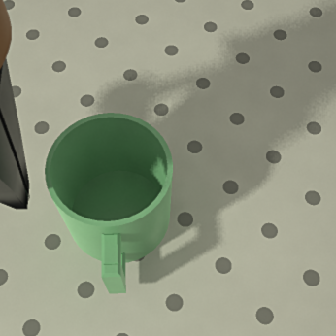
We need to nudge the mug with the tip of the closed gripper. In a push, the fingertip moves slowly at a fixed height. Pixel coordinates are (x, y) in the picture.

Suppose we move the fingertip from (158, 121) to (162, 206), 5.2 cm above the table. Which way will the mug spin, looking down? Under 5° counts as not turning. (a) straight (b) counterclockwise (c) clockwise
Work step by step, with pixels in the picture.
In the picture, it goes mostly down.
The center of mass is at (115, 204). Projected to the push's height, it's at (113, 194).
The push's line passes right of the center of mass.
Pushing down, right of the center of mass, turns it clockwise.
Answer: c
